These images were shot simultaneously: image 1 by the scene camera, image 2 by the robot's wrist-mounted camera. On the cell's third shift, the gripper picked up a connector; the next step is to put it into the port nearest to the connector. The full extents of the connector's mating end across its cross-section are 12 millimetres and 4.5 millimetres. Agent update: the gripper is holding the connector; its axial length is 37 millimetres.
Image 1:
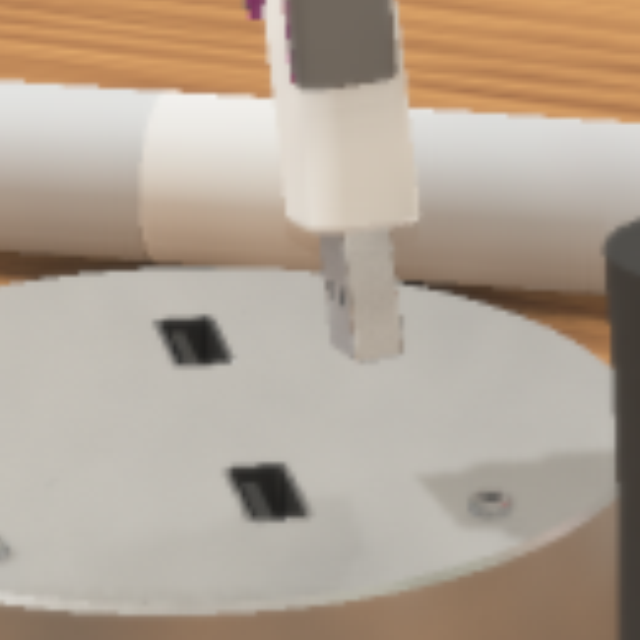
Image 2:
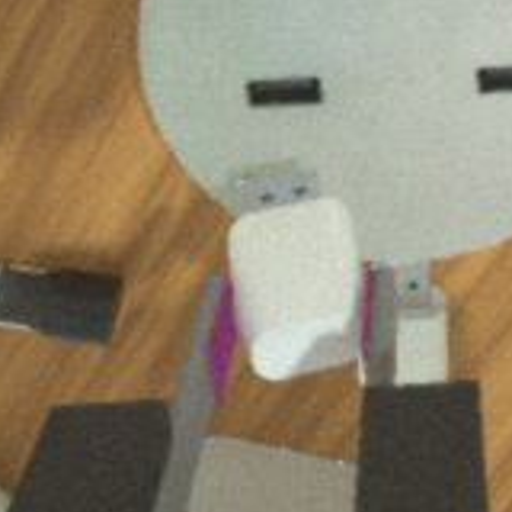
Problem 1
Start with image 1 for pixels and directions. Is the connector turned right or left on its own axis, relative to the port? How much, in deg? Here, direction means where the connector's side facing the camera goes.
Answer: 0.5° right
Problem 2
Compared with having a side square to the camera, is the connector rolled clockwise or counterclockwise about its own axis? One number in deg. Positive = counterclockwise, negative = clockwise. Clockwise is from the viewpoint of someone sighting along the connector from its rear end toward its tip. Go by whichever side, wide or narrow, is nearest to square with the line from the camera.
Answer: 10.6
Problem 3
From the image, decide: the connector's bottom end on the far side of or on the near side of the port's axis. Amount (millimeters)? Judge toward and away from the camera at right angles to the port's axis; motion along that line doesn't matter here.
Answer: 2 mm to the far side
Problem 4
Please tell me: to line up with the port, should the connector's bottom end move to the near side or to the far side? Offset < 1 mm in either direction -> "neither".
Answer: near side
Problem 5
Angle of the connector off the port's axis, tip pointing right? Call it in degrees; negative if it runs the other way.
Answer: 5.7
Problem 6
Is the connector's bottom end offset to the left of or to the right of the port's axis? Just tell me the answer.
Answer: right
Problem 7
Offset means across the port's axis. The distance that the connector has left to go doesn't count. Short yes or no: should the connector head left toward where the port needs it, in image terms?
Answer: Yes
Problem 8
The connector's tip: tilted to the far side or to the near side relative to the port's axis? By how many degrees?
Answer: 12.3° to the near side
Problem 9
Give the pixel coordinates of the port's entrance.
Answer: (267, 492)
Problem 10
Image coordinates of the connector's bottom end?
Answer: (367, 352)
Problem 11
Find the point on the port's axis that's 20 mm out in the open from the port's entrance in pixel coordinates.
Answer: (264, 285)
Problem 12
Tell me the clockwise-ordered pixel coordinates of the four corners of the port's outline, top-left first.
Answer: (227, 469), (281, 464), (307, 516), (252, 521)
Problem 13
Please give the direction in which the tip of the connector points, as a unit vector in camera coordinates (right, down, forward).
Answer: [0.10, 0.98, 0.18]
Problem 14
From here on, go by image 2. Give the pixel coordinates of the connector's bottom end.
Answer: (281, 185)
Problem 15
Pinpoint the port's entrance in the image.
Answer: (284, 91)
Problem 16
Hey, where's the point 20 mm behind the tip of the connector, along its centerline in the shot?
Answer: (295, 264)
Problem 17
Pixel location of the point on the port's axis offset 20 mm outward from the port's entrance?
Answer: (269, 167)
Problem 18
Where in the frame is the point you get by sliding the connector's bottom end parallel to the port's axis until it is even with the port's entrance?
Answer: (290, 137)
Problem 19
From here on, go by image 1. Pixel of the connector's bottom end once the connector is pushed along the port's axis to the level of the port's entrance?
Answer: (368, 484)
